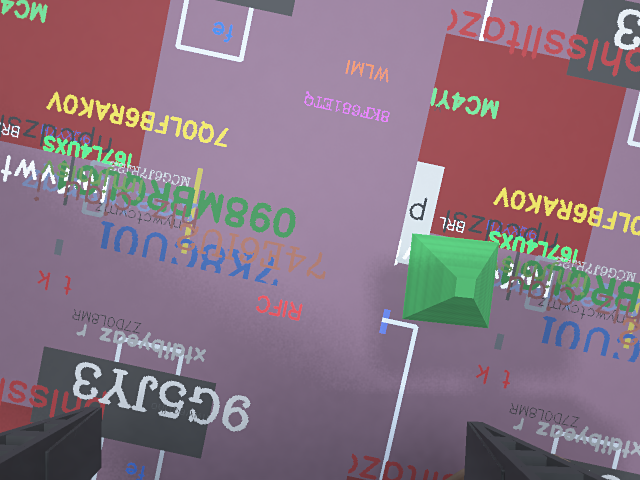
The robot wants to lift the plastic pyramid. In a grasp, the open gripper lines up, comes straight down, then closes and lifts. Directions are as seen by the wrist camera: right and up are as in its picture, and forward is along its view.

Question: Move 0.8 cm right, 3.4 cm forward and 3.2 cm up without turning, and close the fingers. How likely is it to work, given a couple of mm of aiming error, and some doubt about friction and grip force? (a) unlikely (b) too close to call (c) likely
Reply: a

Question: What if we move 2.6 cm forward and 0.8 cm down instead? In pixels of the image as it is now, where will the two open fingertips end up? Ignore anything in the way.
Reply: (139, 424) and (439, 436)

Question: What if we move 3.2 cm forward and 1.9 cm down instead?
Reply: (147, 448) and (434, 460)

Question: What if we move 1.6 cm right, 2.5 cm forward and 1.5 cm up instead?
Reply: (185, 359) and (486, 370)

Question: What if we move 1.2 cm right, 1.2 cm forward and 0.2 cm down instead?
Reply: (158, 426) and (489, 439)

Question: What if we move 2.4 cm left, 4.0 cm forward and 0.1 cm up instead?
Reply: (92, 386) and (365, 397)
